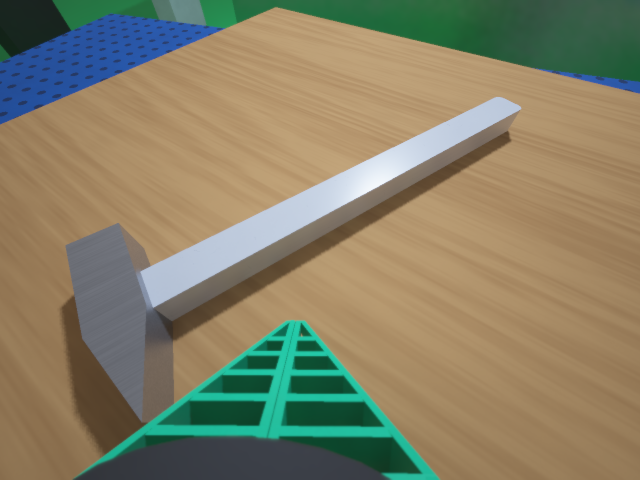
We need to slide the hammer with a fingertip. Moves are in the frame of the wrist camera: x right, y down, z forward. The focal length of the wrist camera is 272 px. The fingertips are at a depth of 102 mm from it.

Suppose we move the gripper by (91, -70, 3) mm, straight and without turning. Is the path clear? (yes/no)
yes

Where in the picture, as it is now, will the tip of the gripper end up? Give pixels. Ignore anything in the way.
(531, 142)

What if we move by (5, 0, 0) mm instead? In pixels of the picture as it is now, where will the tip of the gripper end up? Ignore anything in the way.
(308, 325)

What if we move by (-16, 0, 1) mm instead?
(253, 324)
